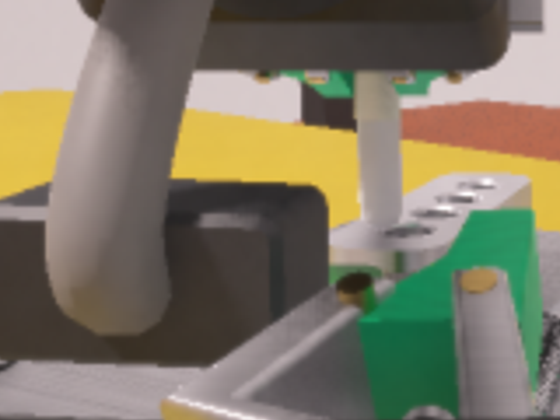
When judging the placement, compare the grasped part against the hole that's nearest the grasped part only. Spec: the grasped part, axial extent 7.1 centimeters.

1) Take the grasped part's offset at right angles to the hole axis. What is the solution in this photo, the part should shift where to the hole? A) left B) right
B
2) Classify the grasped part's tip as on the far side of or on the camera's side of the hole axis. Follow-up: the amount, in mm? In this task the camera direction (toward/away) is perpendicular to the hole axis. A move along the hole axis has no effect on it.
Hard to tell from this view: probably between 8.0 mm to the camera's side and 11.0 mm to the far side. A closer look or another angle would help.
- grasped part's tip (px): (382, 228)
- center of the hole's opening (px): (407, 229)
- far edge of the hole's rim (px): (407, 223)
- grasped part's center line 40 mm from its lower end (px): (377, 101)
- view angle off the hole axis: 75.8 deg
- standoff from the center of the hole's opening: 0.2 mm
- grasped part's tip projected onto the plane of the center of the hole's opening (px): (382, 229)
